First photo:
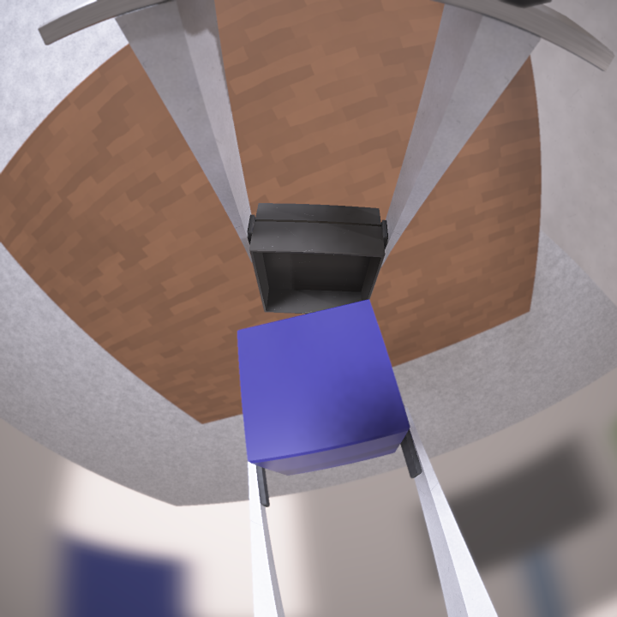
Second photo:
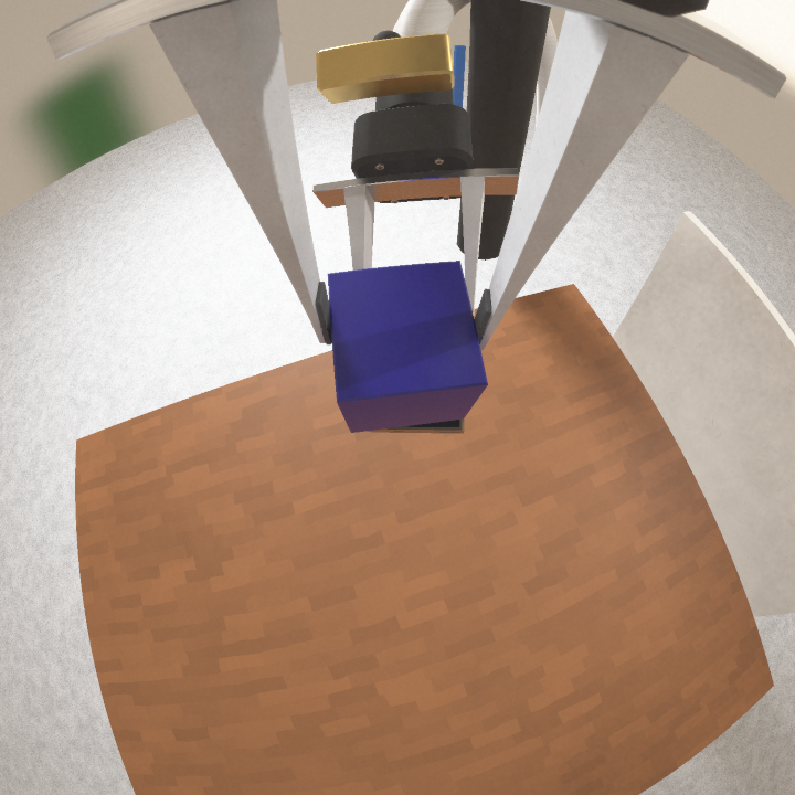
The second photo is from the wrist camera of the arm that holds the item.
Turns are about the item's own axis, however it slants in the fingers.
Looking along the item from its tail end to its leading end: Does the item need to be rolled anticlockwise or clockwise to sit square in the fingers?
clockwise
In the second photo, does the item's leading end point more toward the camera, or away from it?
away
